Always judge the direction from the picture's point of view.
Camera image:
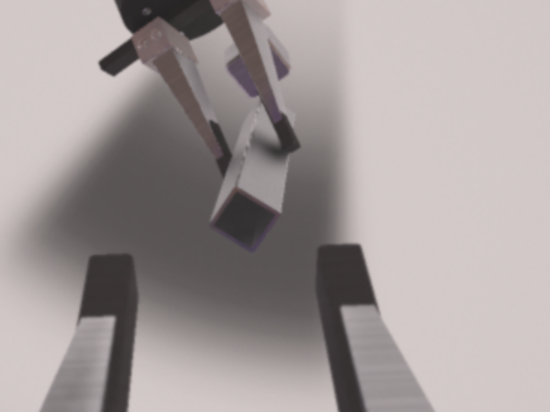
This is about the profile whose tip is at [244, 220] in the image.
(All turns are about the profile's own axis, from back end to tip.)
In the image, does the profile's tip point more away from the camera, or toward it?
Toward
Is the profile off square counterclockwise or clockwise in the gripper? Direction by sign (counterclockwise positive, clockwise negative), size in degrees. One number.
24
